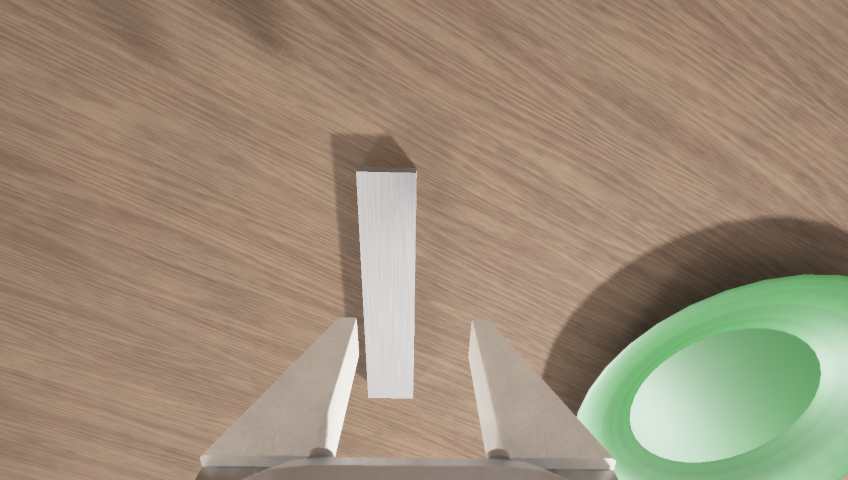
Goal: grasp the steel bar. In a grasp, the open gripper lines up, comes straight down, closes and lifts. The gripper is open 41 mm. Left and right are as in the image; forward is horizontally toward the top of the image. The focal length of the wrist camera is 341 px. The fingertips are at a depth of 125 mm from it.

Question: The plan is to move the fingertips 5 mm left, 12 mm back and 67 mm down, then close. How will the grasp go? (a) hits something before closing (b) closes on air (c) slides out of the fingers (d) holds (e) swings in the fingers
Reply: a

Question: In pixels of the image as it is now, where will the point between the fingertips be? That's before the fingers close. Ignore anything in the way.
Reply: (407, 276)
